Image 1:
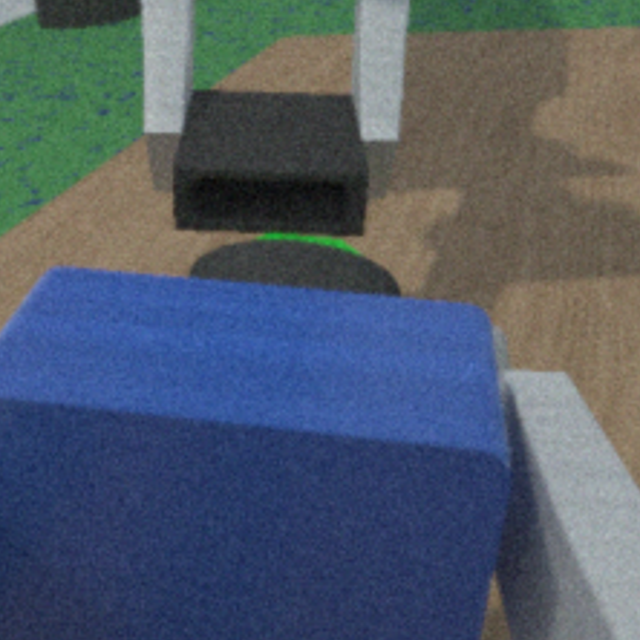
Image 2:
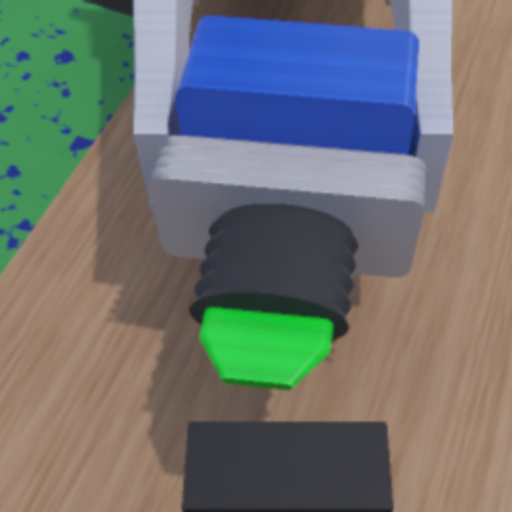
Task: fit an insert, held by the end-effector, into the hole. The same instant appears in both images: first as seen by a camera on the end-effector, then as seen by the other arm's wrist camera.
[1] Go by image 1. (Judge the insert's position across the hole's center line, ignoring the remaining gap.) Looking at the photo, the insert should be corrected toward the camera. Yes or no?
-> Yes

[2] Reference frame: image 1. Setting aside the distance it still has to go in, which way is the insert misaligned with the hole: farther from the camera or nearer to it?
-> Farther

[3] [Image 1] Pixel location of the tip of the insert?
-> (304, 242)

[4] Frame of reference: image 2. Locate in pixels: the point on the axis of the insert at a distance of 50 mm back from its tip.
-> (290, 198)

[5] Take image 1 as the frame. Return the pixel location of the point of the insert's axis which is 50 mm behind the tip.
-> (260, 421)

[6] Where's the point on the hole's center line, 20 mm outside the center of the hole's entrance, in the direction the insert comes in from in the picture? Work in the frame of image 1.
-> (269, 254)

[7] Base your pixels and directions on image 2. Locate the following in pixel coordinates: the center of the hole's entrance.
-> (287, 438)

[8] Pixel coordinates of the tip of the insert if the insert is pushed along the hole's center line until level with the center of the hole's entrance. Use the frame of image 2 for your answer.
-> (255, 441)

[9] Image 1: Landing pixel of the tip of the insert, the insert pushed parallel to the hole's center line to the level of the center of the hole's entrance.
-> (302, 211)

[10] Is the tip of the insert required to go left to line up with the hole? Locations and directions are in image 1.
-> Yes

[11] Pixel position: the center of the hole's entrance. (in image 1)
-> (270, 202)

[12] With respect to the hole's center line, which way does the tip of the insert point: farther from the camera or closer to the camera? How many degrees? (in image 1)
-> Farther, 1°

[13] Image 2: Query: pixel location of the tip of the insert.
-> (257, 384)

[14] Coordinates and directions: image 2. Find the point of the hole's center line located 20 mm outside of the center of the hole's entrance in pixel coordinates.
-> (287, 347)

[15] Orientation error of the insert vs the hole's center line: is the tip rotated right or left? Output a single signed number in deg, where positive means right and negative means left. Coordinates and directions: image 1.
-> 7

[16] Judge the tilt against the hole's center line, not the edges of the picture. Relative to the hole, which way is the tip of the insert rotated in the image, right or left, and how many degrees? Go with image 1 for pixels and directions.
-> Right, 7 degrees

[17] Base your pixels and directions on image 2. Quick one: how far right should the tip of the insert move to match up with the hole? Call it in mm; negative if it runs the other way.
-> 6
